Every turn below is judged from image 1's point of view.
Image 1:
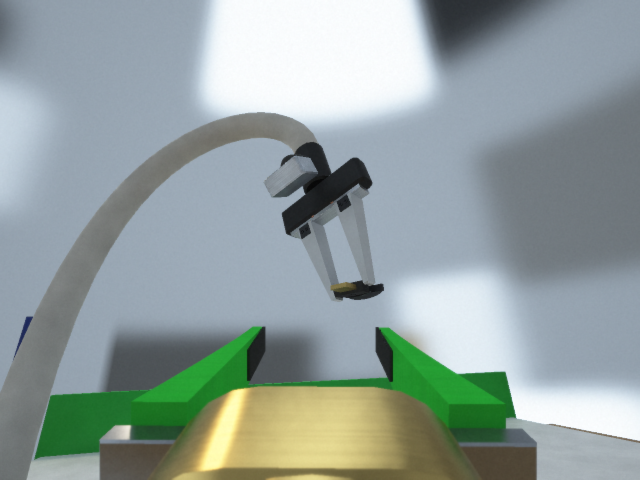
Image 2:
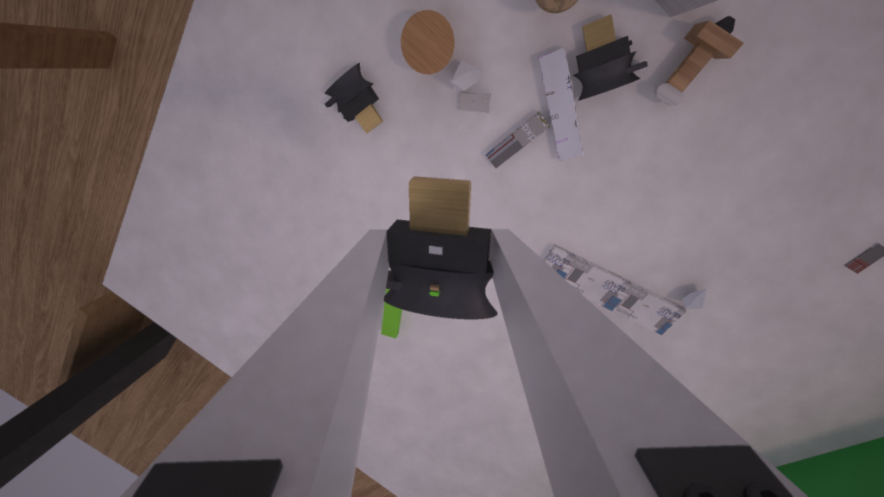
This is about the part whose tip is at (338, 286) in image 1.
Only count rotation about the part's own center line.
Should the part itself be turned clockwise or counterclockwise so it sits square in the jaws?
counterclockwise
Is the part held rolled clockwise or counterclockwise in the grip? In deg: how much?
clockwise, 15°
